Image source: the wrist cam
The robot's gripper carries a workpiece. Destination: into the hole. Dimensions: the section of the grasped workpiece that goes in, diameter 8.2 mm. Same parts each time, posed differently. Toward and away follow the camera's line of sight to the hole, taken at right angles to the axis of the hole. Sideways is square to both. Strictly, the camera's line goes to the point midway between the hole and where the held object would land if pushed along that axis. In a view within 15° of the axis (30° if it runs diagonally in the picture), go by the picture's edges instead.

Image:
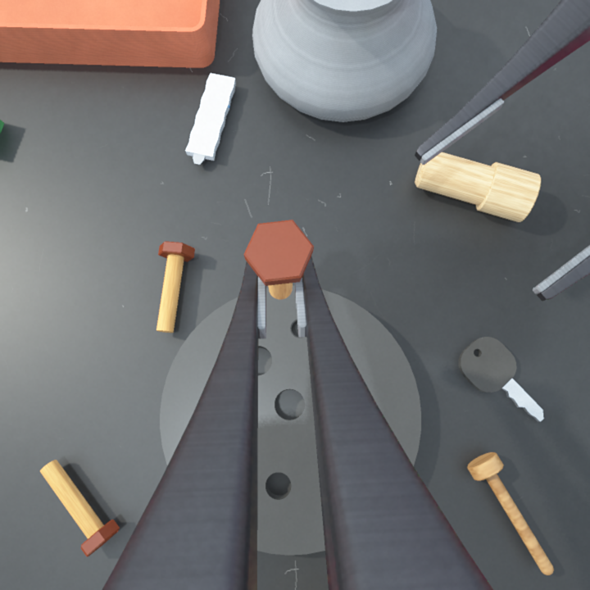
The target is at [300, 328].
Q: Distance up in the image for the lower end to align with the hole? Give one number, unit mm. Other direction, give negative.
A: -3.9
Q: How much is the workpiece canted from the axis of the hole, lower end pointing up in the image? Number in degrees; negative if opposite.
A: 0
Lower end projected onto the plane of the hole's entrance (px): [287, 320]
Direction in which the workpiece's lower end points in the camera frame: [-0.01, 0.22, 0.98]

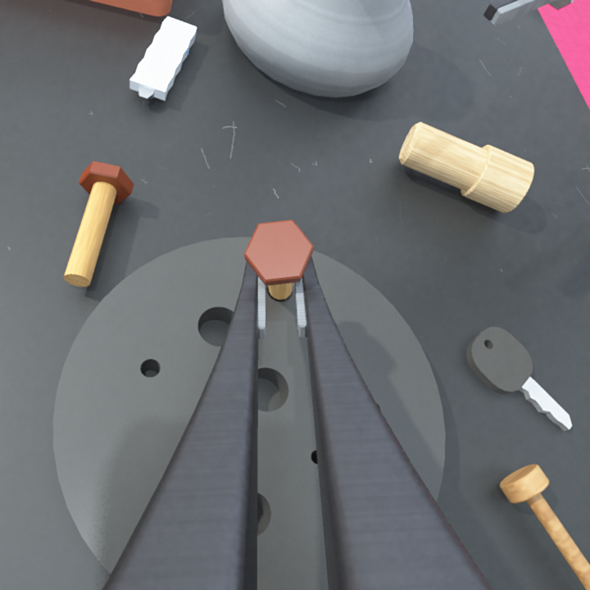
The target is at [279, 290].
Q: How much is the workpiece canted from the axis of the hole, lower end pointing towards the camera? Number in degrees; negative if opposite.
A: -20
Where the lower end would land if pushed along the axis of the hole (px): [279, 290]
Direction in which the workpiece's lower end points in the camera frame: [-0.01, 0.22, 0.98]

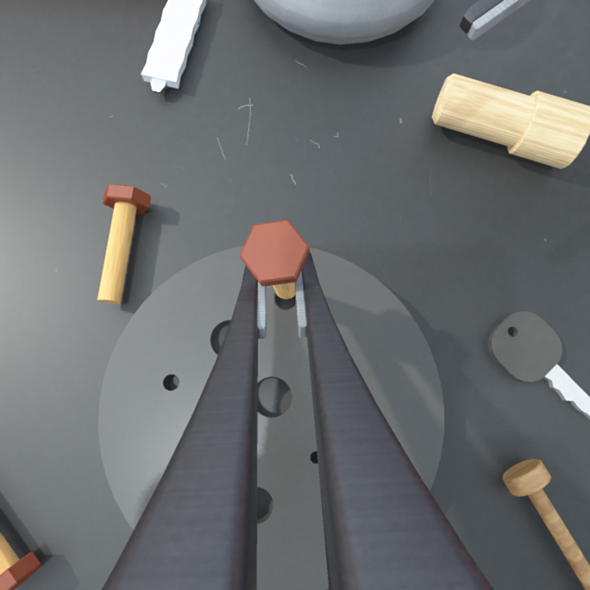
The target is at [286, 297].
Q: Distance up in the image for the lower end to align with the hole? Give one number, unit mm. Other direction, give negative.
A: -1.3
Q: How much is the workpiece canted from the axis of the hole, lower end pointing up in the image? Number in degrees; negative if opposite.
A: 0
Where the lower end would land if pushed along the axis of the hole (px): [286, 294]
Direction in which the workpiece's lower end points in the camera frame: [0.06, 0.21, 0.98]

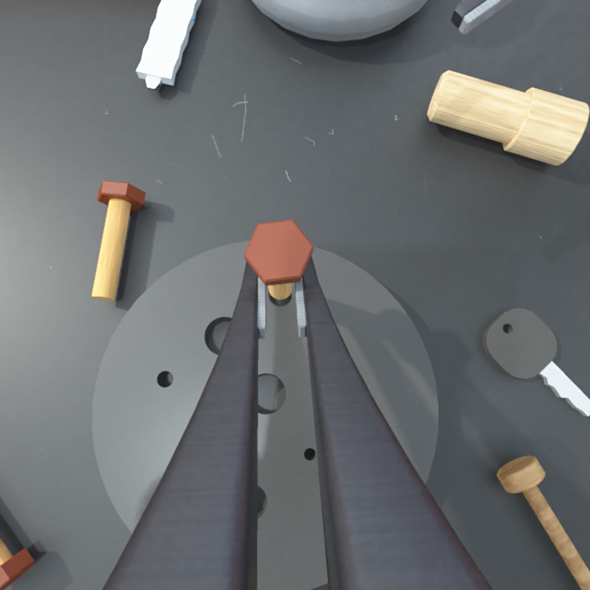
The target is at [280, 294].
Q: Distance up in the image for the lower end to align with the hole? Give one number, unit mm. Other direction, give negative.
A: 0.0
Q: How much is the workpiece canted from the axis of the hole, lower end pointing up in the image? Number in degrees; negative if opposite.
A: 0
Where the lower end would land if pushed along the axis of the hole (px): [280, 294]
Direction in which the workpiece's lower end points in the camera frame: [-0.01, 0.22, 0.98]

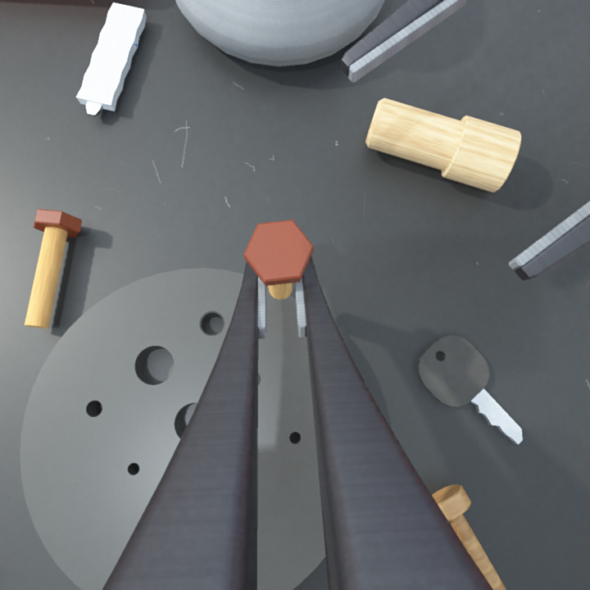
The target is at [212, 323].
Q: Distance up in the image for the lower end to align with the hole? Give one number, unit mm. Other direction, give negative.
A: -10.3
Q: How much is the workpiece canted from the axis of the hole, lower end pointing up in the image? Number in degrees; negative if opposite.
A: 0
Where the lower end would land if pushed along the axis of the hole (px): [280, 296]
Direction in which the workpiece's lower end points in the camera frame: [-0.01, 0.22, 0.98]

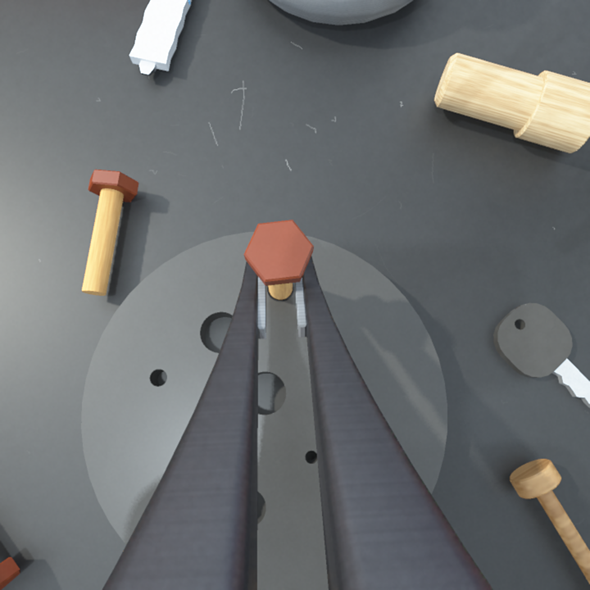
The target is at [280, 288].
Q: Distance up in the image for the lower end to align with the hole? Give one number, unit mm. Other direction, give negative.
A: 0.0
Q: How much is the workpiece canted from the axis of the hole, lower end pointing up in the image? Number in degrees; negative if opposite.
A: 0
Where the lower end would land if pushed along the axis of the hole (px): [280, 288]
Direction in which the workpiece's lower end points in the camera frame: [-0.01, 0.22, 0.98]

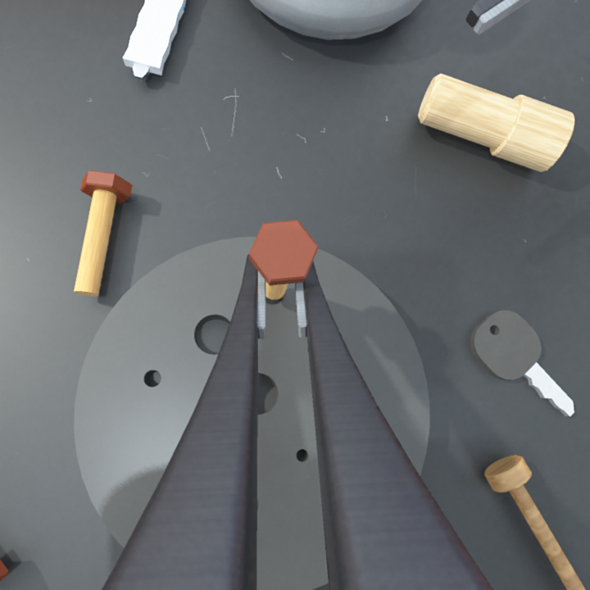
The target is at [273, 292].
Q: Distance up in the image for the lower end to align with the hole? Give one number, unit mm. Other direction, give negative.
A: 0.0
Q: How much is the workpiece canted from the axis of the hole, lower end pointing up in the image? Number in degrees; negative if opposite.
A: 0
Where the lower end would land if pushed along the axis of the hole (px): [273, 292]
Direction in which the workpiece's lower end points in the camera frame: [-0.10, 0.22, 0.97]

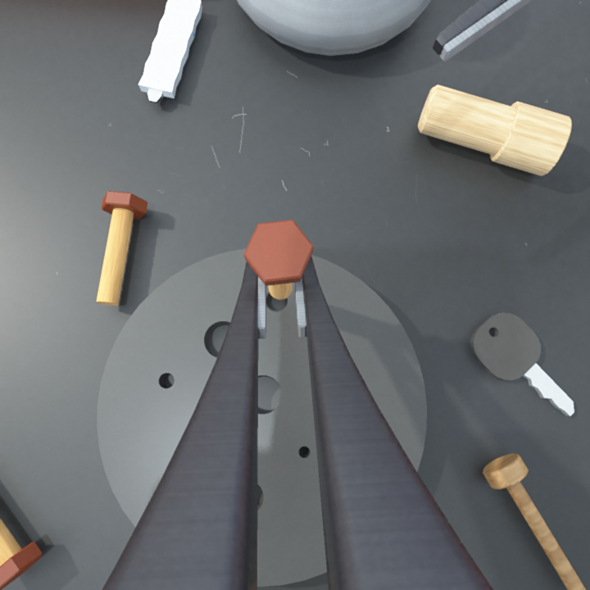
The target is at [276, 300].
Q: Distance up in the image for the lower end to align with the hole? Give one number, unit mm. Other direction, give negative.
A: -0.1
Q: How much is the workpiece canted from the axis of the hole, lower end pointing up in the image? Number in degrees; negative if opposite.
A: 0
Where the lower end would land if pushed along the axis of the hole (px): [281, 299]
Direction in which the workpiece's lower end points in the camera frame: [-0.01, 0.22, 0.98]
